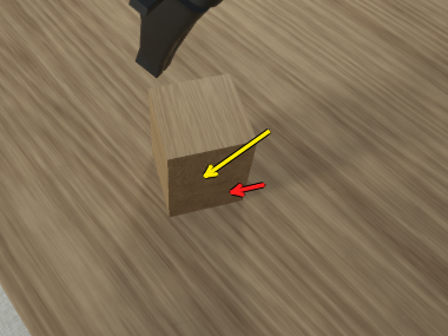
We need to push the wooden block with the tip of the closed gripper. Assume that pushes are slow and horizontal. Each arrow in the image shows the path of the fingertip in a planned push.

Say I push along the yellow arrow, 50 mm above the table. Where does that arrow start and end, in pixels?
From [268, 131] to [205, 175]

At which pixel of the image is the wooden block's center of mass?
[198, 148]

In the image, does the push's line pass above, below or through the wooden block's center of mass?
Below it

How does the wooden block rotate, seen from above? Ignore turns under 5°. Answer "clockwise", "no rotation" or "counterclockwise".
clockwise
